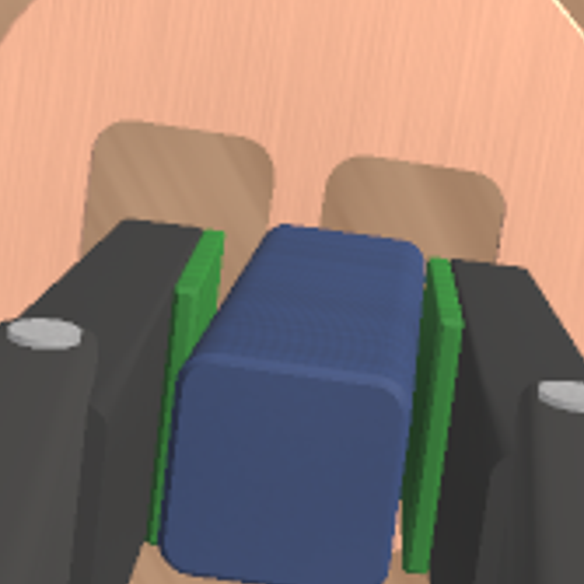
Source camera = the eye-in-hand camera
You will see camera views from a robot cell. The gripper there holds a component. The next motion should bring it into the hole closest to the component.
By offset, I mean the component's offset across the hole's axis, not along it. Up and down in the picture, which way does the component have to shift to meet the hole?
Up
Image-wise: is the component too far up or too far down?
Too far down
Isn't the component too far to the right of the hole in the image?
No
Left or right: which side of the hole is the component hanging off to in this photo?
left
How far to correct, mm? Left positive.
-8.5 mm
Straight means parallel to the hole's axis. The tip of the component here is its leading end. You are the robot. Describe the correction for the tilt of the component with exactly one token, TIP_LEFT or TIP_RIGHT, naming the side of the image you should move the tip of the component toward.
TIP_LEFT
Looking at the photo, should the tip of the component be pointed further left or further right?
It should be pointed further left.
